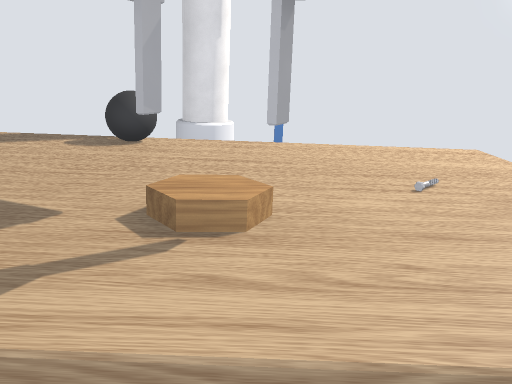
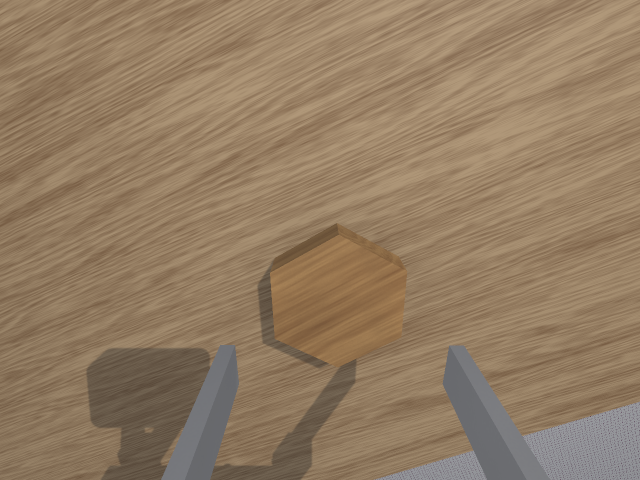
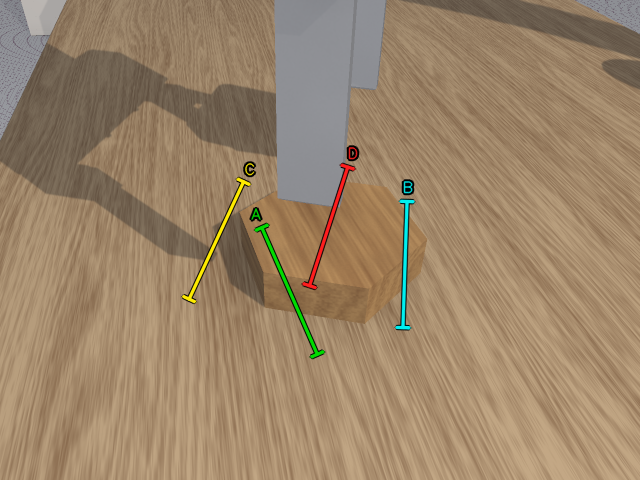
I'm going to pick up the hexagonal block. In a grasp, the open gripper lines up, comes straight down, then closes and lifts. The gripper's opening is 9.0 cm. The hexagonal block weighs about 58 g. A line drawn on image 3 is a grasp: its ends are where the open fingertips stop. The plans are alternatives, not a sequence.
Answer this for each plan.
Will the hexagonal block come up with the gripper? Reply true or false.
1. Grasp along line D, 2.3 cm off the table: false
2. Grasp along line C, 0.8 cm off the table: false
